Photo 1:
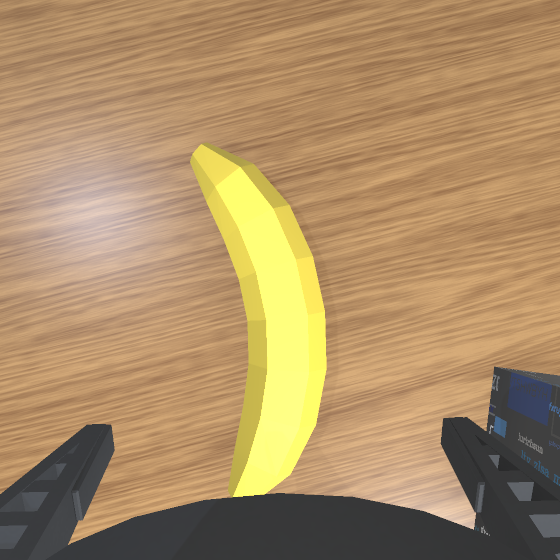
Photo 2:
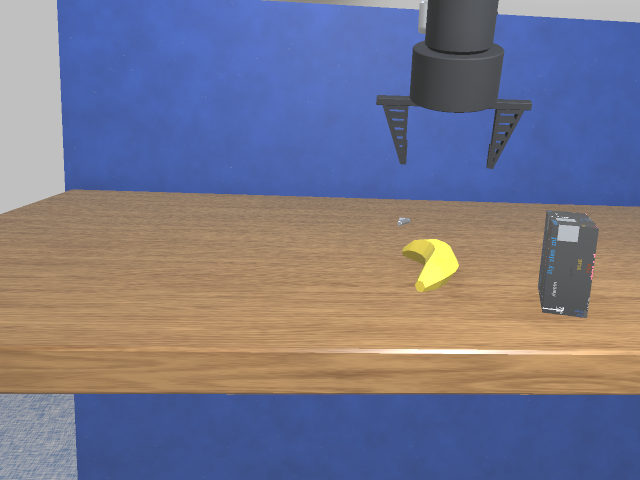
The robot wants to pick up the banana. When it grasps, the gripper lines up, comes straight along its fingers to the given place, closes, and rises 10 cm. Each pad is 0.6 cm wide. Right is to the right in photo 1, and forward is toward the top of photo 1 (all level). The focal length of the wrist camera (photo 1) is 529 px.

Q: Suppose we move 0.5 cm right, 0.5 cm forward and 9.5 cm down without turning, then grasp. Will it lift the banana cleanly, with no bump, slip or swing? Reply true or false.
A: true

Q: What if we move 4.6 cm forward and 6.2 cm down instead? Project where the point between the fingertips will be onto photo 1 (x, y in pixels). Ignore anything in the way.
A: (277, 245)

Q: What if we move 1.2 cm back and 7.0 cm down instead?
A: (277, 415)

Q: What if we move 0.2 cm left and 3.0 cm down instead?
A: (270, 404)

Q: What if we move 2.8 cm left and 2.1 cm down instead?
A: (164, 411)

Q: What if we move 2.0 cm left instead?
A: (180, 434)

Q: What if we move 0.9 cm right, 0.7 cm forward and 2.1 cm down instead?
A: (312, 383)

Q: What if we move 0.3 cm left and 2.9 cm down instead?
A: (267, 405)
